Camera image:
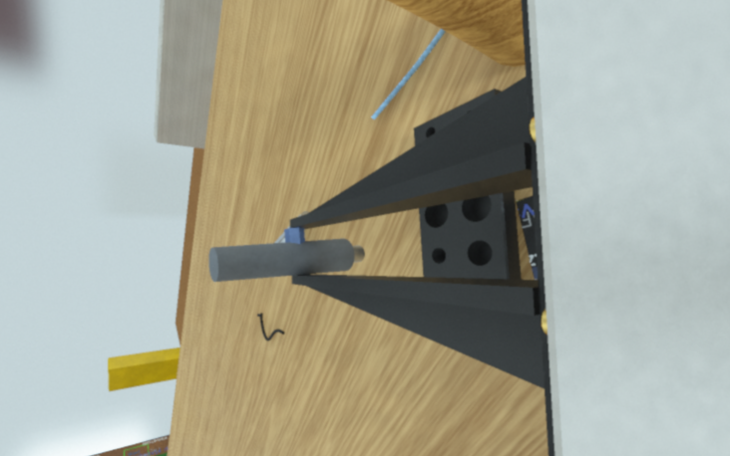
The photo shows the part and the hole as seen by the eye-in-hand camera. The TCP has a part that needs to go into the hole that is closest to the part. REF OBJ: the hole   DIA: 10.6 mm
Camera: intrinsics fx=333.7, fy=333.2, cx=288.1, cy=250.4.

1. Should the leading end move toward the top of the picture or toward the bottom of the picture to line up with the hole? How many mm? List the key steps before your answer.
Leading end at (359, 253), hole at (438, 255)
Gap along the axis ≈ 65.2 mm
Pushed straight in, it lands at (438, 251)
Its miss has a component of 4.0 px toward the top of the picture
Scale that way ≈ 1.54 px/mm
Offset = 4.0 / 1.54 = 2.6 mm
Answer: Down, 2.6 mm

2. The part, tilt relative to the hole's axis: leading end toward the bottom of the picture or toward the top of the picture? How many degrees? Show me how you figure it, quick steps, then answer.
Leading end at (359, 253)
50 mm back along its center line: (279, 259)
If it were straight, that would be at (279, 255)
The difference has a component of 4.0 px toward the bottom of the picture
At about 2.04 px/mm, that's 4.0 / 2.04 = 2.0 mm
Its back end leans asin(2.0 / 50) = 2° that way, so its leading end points toward the top of the picture
Answer: Up, 2 degrees
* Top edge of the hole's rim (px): (438, 247)
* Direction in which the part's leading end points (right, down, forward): [0.88, -0.06, 0.47]
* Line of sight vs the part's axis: 50 degrees
